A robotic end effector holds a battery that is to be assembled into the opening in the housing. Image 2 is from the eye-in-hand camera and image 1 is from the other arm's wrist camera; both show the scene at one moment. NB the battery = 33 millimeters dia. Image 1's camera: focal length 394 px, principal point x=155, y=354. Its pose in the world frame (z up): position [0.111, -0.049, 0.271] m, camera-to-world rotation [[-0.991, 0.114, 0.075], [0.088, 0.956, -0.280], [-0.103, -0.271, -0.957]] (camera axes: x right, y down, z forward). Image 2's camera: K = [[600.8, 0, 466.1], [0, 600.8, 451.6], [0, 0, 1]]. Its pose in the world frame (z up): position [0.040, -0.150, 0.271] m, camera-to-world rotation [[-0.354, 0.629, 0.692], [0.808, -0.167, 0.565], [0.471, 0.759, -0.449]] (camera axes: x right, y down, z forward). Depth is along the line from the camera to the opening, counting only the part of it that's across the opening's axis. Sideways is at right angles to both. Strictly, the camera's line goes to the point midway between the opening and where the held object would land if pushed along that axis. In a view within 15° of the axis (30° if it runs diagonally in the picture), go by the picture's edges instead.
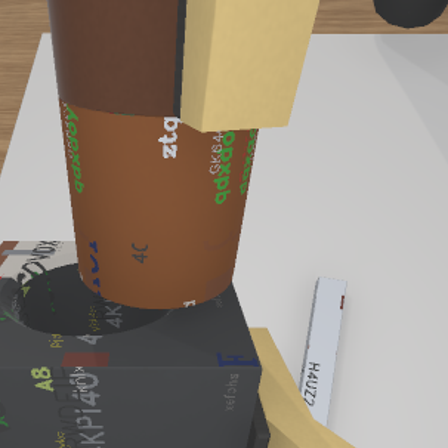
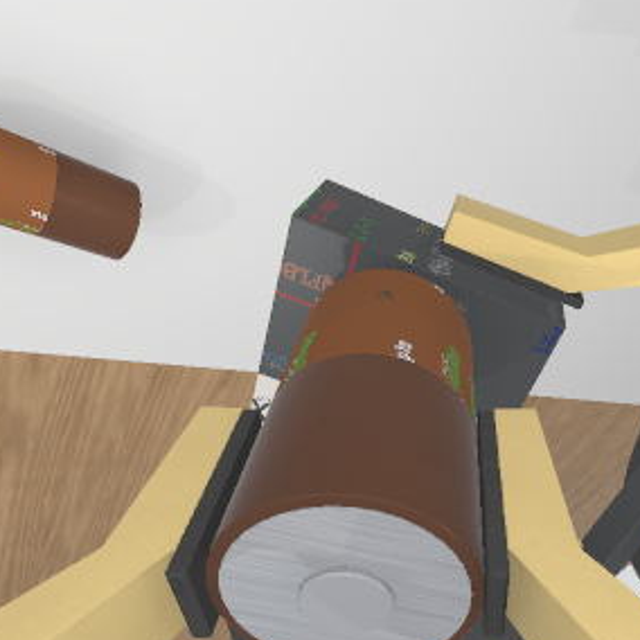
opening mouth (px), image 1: x=94, y=285
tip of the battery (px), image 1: x=156, y=266
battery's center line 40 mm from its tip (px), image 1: x=163, y=25
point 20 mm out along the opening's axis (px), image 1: x=84, y=187
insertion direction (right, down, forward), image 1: [0.00, 0.80, 0.60]
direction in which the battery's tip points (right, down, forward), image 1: [-0.02, 0.75, 0.66]
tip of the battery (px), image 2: x=388, y=348
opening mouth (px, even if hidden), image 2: x=383, y=395
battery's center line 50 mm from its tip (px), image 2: x=358, y=530
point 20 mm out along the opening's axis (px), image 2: x=365, y=452
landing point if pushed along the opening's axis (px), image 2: x=391, y=340
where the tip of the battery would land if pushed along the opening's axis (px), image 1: x=156, y=280
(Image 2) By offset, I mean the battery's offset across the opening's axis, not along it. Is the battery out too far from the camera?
No
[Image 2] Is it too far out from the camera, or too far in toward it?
Too far in toward the camera, 13.4 mm.
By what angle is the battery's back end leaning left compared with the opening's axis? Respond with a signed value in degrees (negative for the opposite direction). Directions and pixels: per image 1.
-0.9
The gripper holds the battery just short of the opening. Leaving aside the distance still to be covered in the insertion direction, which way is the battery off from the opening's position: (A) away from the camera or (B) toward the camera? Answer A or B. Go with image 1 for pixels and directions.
A
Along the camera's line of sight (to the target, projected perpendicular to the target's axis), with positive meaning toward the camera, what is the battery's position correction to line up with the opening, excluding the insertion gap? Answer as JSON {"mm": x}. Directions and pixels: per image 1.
{"mm": 1.2}
